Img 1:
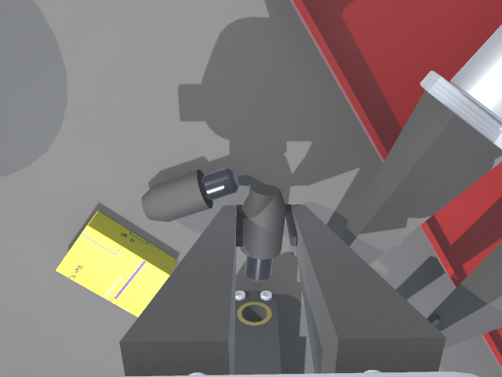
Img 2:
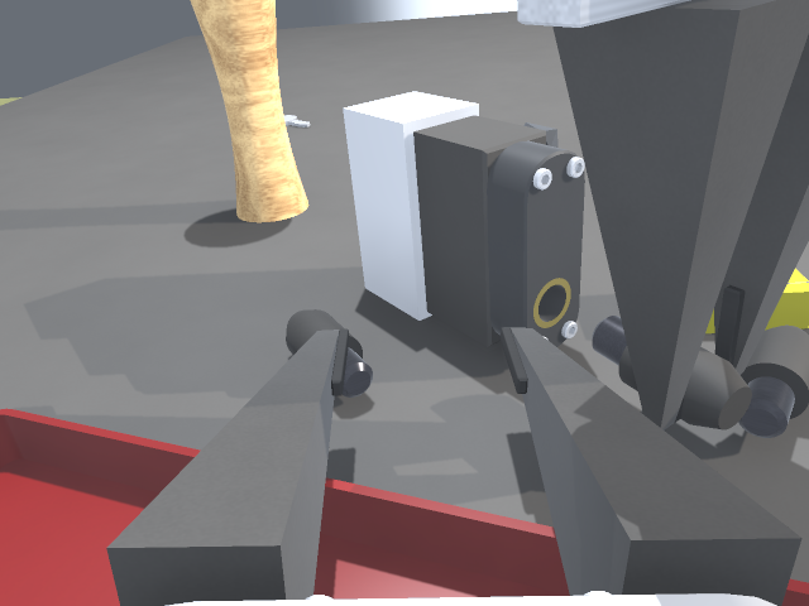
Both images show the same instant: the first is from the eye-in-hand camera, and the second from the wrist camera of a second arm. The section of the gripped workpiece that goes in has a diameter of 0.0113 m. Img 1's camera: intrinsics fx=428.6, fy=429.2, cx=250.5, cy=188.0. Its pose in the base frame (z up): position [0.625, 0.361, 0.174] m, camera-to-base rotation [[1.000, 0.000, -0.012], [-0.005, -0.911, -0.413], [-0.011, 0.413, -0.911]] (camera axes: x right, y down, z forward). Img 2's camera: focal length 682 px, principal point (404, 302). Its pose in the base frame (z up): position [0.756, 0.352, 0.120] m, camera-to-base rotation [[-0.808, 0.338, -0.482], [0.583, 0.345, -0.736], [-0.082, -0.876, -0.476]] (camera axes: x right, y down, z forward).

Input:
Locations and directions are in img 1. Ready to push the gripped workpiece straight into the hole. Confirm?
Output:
No. Tilt the gripped workpiece's rear end 5° left, pivoting on its tip. Move the gripped workpiece 2 mm left. Then guide it straight in.
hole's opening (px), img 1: (254, 313)
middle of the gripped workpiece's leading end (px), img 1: (257, 276)
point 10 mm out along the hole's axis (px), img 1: (254, 295)
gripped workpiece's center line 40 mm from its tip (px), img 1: (266, 191)
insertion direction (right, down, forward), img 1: [0.01, 0.91, 0.41]
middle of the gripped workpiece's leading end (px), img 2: (602, 331)
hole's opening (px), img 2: (552, 303)
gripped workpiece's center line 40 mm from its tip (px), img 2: (732, 406)
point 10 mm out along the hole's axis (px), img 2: (578, 315)
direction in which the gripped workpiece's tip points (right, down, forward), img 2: [-0.52, -0.40, 0.76]
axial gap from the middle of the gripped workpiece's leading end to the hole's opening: 20 mm
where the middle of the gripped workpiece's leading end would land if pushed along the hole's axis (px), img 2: (548, 306)
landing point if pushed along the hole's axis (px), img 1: (257, 312)

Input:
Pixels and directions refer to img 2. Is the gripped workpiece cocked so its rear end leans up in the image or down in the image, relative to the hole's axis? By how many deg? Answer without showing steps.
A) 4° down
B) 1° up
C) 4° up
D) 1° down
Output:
A

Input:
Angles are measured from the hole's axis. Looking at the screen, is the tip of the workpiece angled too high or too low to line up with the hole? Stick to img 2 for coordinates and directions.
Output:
Too high
